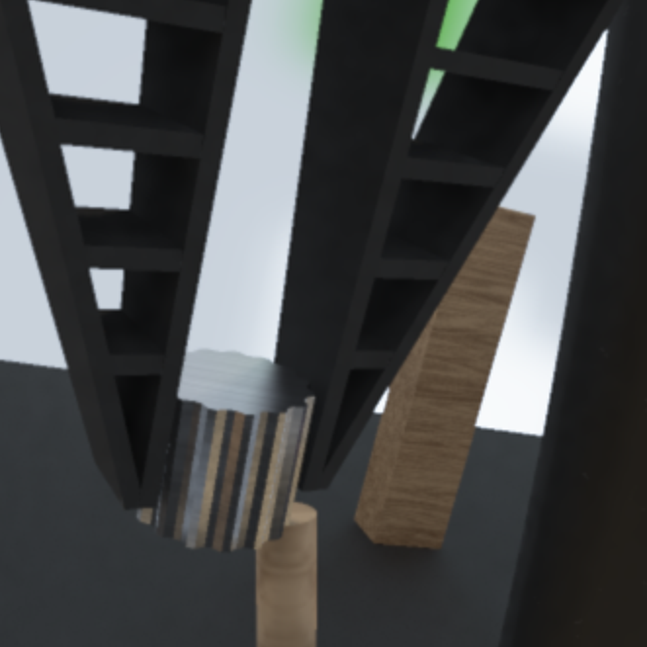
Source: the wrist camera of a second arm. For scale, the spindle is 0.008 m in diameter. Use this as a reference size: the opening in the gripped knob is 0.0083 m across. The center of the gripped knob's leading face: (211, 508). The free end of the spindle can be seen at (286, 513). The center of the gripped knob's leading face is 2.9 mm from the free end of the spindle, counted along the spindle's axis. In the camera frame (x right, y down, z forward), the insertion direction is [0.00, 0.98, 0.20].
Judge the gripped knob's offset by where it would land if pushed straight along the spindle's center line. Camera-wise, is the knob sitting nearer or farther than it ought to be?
nearer
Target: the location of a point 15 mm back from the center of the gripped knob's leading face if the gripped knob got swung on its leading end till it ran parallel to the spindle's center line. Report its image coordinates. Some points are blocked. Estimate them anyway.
(209, 390)
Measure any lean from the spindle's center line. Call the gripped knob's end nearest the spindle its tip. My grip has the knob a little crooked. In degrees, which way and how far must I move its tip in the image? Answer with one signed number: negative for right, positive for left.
-10°
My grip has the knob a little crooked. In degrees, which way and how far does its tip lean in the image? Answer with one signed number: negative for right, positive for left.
10°
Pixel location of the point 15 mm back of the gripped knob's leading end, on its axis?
(230, 397)
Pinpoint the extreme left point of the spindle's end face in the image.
(255, 513)
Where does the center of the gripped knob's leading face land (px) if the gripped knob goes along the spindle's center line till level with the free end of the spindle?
(212, 530)
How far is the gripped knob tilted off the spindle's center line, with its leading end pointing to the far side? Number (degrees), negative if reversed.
8
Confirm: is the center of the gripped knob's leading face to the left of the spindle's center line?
Yes
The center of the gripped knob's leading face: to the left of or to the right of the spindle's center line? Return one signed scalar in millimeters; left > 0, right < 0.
9
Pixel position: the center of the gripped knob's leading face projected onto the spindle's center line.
(286, 492)
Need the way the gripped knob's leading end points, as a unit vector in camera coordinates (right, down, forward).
[-0.18, 0.93, 0.33]
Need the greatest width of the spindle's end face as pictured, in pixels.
61 px
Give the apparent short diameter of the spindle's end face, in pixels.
23 px
